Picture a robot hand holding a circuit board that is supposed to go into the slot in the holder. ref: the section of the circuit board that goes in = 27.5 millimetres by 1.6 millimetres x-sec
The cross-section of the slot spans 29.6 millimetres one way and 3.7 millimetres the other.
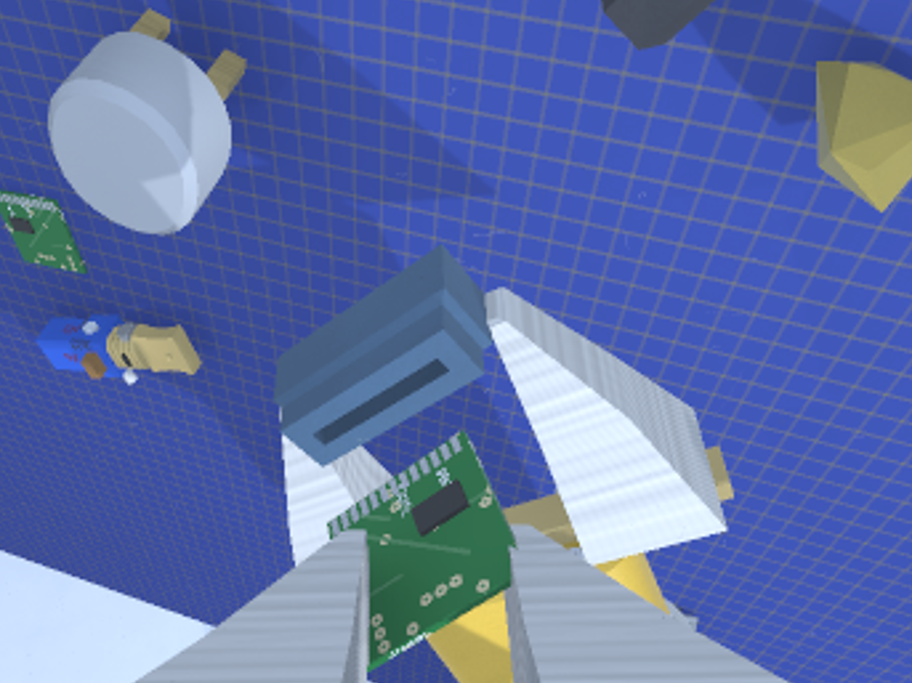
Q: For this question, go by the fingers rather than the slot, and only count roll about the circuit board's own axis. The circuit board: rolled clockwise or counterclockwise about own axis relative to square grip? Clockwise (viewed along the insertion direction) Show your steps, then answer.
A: Across its leading end, its midline runs from (329, 525) to (465, 431)
Square in the fingers, that would run from (312, 496) to (477, 464)
So it's rolled about 31° counterclockwise
Answer: counterclockwise
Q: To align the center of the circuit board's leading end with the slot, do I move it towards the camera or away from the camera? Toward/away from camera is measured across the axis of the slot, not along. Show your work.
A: Leading end at (395, 480), slot at (377, 404)
Gap along the axis ≈ 24.0 mm
Pushed straight in, it lands at (395, 382)
Its miss has a component of 21.8 px towards the camera
Scale that way ≈ 4.19 px/mm
Offset = 21.8 / 4.19 = 5.2 mm
Answer: away
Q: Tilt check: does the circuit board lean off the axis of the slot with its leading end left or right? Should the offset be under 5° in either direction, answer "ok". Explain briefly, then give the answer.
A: Leading end at (395, 480)
30 mm back along its center line: (441, 616)
If it were straight, that would be at (394, 634)
The difference has a component of 46.6 px right
At about 7.13 px/mm, that's 46.6 / 7.13 = 6.5 mm
Its back end leans asin(6.5 / 30) = 13° that way, so its leading end points left
Answer: left
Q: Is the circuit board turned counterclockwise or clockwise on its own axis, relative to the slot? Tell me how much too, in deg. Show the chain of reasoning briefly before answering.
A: Across its leading end, its midline runs from (329, 525) to (465, 431)
Matched to the slot, that would run from (332, 528) to (462, 428)
So it's rolled about 4° clockwise
Answer: clockwise, 4°
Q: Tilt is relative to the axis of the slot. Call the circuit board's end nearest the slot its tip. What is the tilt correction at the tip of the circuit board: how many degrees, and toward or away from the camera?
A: 7° toward the camera
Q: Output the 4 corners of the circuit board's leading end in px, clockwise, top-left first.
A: (326, 522), (462, 428), (467, 434), (332, 527)
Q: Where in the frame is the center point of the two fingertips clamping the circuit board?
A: (435, 556)
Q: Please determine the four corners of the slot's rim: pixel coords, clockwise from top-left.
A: (311, 434), (437, 358), (450, 371), (324, 445)
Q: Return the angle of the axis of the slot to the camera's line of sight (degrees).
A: 42°
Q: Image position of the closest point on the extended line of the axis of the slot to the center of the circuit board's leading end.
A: (375, 501)
